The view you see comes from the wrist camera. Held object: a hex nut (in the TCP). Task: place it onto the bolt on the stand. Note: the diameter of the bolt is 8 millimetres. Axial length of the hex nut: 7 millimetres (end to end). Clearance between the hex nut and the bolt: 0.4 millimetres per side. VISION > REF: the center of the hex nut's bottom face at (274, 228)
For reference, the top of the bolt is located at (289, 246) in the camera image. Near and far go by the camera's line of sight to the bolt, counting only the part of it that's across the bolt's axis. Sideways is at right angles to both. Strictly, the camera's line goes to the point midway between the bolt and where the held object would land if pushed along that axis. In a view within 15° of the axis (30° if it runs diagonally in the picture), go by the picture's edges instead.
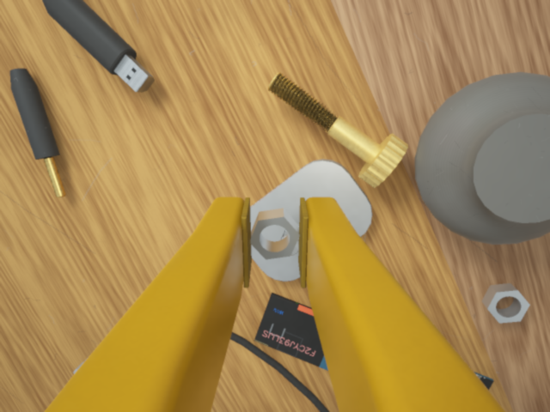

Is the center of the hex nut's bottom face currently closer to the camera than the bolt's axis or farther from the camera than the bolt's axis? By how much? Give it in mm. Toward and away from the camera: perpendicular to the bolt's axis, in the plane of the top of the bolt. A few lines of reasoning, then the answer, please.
Leading end at (274, 228), bolt at (289, 246)
Gap along the axis ≈ 20.0 mm
Pushed straight on, it lands at (284, 212)
Its miss has a component of 27.6 px closer to the camera
Scale that way ≈ 2.66 px/mm
Offset = 27.6 / 2.66 = 10.4 mm
So: closer, 10.4 mm
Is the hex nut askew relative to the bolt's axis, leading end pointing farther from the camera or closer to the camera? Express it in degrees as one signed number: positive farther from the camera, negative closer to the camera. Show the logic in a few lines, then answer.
Leading end at (274, 228)
10 mm back along its center line: (274, 243)
If it were straight, that would be at (268, 238)
The difference has a component of 2.3 px farther from the camera
At about 3.35 px/mm, that's 2.3 / 3.35 = 0.7 mm
Its tail end leans asin(0.7 / 10) = 4° that way, so its leading end points closer to the camera
So: -4
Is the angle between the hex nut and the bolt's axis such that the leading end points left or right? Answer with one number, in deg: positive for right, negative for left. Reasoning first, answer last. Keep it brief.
Leading end at (274, 228)
10 mm back along its center line: (274, 243)
If it were straight, that would be at (268, 238)
The difference has a component of 7.7 px right
At about 3.57 px/mm, that's 7.7 / 3.57 = 2.2 mm
Its tail end leans asin(2.2 / 10) = 13° that way, so its leading end points left
So: -13
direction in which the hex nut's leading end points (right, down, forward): [0.00, -0.37, 0.93]
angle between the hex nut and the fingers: 0°
